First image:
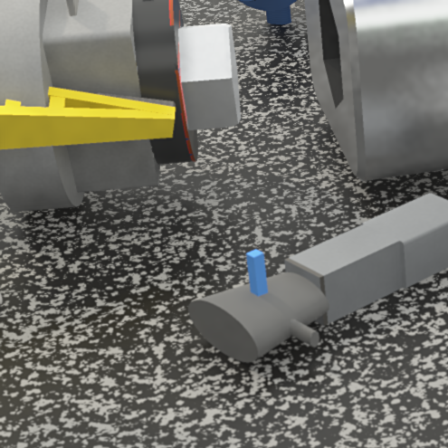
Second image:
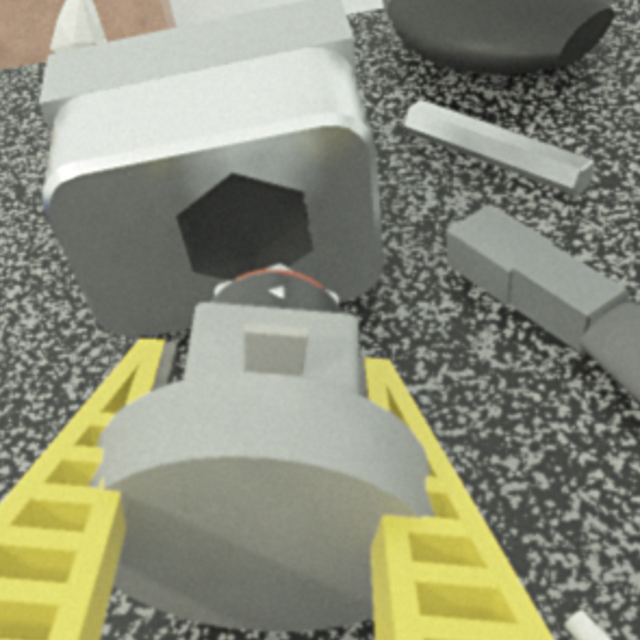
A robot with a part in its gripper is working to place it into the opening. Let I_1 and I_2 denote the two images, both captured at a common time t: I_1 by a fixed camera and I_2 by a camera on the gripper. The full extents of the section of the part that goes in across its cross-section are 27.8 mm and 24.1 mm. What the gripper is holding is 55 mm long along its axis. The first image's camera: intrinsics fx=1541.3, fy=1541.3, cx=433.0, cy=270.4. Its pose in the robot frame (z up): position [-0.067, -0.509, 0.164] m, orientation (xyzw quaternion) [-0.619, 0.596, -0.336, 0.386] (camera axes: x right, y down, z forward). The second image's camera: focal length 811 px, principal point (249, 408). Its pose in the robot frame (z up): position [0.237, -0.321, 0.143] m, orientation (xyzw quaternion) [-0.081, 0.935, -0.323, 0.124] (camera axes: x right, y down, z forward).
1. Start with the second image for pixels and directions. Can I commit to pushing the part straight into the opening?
No. Tilt the part's rear end 8 degrees to the right, pivoting on its leading end. Roll it 13 degrees anticlockwise, as seen from its rear end. Move the part 4.2 mm to the left and 1.6 mm nearer to the camera. Then push it straight in.
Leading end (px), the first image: (234, 74)
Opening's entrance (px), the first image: (330, 48)
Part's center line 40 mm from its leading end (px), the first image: (68, 87)
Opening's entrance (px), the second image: (246, 233)
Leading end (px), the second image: (275, 313)
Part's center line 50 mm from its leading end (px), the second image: (258, 529)
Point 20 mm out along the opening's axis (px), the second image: (252, 294)
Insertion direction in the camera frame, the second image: [-0.06, -0.76, 0.64]
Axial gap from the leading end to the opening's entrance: 24.6 mm
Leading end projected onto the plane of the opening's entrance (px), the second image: (265, 237)
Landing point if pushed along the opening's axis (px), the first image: (334, 61)
